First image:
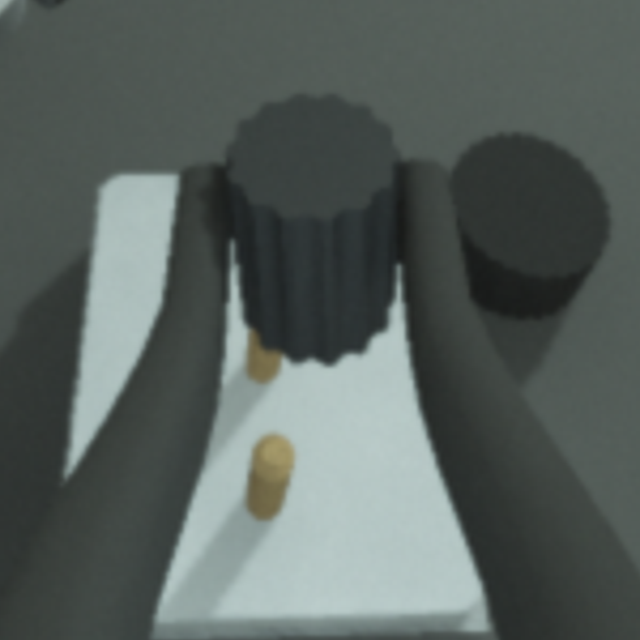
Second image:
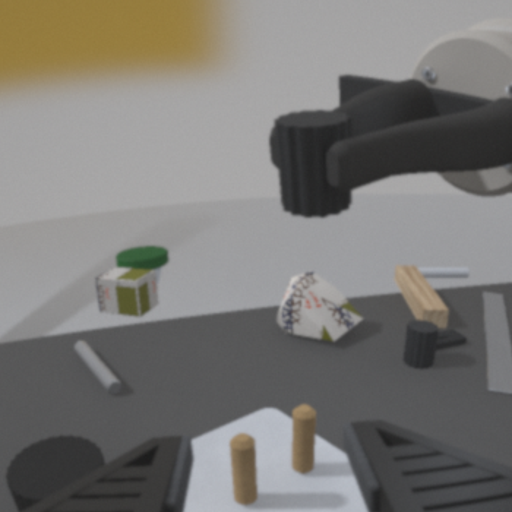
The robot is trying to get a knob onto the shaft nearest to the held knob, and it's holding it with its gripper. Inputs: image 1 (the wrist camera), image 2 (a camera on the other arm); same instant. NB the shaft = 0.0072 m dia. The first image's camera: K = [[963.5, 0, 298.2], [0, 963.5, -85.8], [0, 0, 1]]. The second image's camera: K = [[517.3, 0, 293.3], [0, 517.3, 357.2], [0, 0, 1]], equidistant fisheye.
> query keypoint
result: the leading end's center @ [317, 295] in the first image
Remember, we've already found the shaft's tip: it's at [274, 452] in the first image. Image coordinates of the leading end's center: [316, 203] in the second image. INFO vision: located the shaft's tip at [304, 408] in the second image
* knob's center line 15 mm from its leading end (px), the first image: [314, 206]
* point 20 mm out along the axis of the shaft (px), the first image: [284, 404]
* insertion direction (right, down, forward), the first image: [-0.09, 0.73, 0.67]
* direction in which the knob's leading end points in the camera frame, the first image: [0.03, 0.85, 0.52]
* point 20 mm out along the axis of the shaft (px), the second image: [305, 348]
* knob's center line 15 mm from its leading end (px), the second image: [313, 149]
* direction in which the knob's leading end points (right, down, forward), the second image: [0.07, 0.76, 0.64]
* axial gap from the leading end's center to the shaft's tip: 60.9 mm
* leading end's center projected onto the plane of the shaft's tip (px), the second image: [311, 404]
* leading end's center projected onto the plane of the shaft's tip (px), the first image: [276, 473]
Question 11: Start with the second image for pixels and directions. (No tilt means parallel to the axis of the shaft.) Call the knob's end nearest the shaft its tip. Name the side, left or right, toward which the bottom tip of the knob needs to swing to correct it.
left
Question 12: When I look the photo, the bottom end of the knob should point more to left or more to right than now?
left
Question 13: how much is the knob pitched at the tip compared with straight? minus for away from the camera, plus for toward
-13°
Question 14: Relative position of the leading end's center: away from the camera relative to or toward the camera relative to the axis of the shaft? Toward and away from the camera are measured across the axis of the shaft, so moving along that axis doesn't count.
away
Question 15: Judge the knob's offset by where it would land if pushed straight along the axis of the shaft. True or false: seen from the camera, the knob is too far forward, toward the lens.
False
